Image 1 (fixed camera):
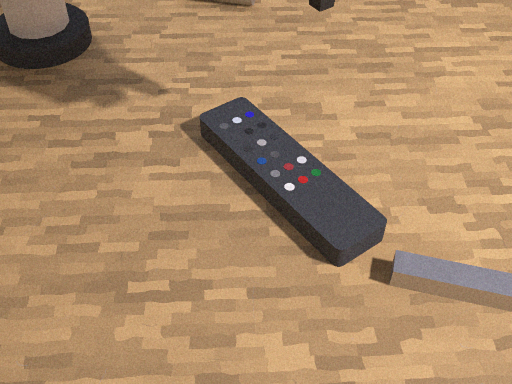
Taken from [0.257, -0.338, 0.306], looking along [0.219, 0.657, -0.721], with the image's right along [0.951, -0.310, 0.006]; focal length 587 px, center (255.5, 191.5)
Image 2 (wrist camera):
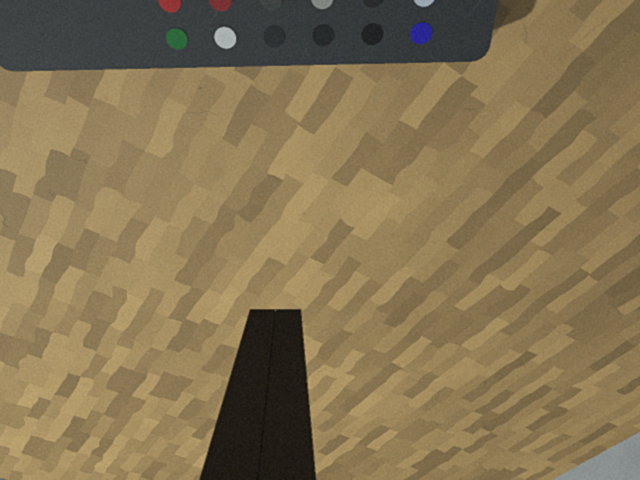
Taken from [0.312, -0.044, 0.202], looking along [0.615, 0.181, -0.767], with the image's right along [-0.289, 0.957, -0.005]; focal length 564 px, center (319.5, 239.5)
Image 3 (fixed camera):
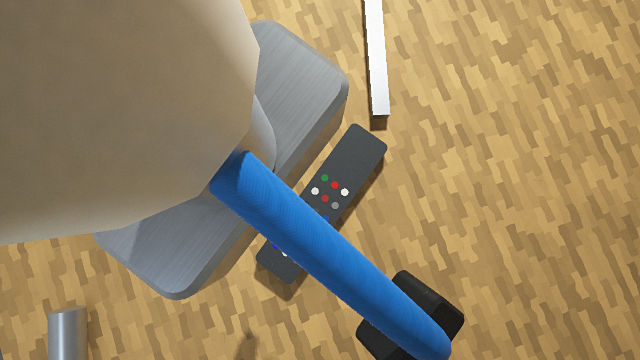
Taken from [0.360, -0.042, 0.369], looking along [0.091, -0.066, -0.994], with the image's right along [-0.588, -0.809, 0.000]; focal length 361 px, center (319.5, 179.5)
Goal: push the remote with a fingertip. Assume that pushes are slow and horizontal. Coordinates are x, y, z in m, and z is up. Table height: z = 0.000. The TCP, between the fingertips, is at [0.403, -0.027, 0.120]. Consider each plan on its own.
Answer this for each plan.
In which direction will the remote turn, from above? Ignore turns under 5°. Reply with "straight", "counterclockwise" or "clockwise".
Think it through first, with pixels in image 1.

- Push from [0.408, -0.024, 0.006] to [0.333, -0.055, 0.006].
Center of mass: [284, 172]
Path: [313, 139] to [230, 187]
Looking along the push, its line passes 0.015 m right of the center of mass.
Pushing on the right turns it counterclockwise.
Answer: counterclockwise

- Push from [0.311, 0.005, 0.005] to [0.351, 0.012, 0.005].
Center of mass: [284, 172]
Path: [181, 141] to [229, 126]
Looking along the push, its line passes 0.070 m left of the center of mass.
Pushing on the left turns it clockwise.
Answer: clockwise

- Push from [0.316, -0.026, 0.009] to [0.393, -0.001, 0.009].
Center of mass: [284, 172]
Path: [197, 162] to [284, 121]
Looking along the push, its line passes 0.046 m left of the center of mass.
Pushing on the left turns it clockwise.
Answer: clockwise
